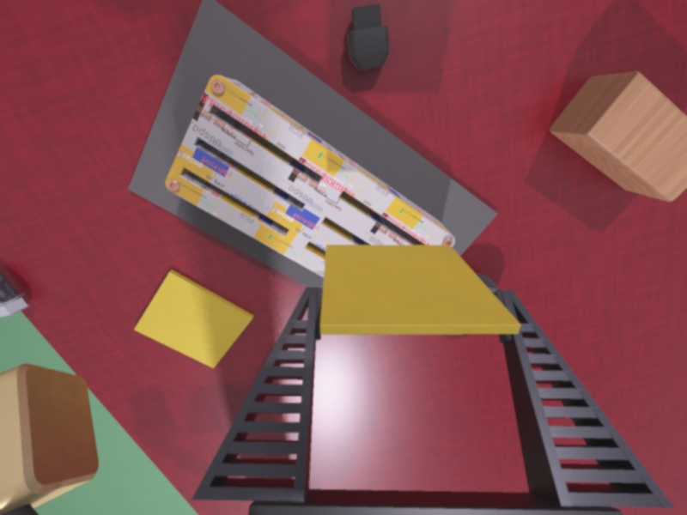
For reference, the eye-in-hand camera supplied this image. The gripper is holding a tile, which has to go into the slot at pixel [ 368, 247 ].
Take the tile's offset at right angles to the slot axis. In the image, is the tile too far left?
No
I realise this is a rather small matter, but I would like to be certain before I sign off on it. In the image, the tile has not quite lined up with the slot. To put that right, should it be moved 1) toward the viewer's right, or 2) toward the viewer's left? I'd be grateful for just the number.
2
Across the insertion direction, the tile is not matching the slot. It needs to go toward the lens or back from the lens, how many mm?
Back from the lens, 9.9 mm.
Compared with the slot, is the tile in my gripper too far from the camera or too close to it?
It's too close to the camera.
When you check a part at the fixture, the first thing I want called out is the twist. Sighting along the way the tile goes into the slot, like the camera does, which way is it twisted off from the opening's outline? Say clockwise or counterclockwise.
counterclockwise
